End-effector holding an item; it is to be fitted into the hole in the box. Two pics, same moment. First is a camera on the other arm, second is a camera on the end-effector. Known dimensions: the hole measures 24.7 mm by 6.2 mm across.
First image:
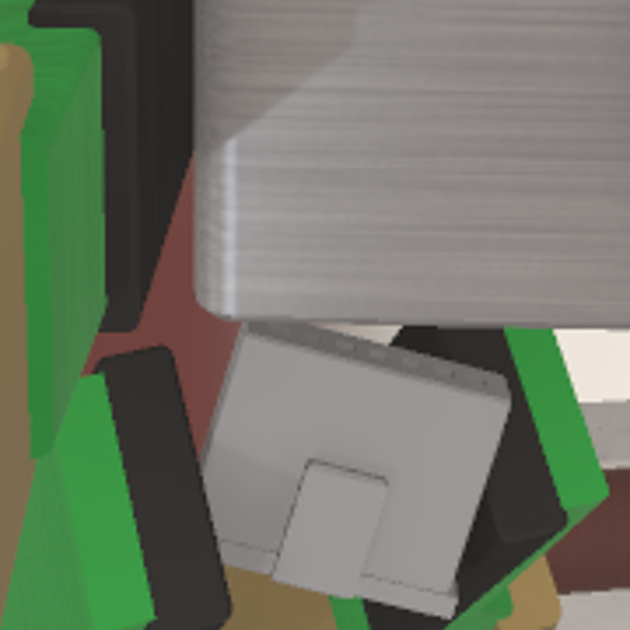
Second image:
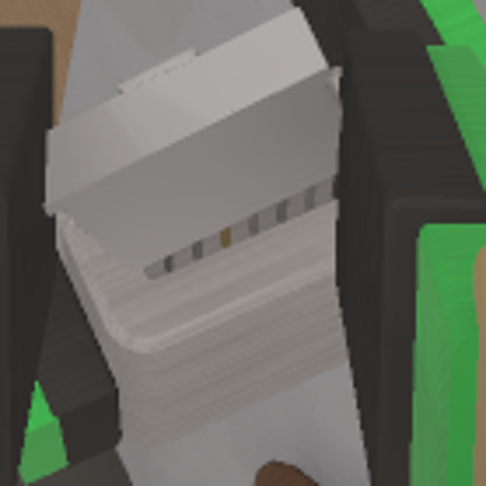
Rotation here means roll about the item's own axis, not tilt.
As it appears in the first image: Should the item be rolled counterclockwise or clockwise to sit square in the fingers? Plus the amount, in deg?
22° counterclockwise
